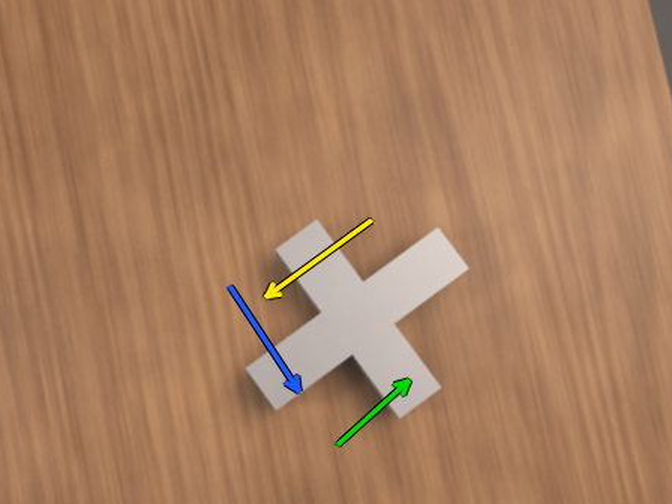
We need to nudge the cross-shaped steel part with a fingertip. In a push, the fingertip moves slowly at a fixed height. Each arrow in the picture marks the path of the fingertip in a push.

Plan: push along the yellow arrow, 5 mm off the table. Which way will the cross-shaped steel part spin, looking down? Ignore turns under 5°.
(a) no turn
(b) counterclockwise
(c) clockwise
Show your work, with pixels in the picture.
The push goes from (370, 221) to (266, 296).
In the picture, it goes mostly left.
The center of mass is at (355, 319).
The push's line passes above the center of mass.
Pushing left, above the center of mass, turns it counterclockwise.
Answer: b
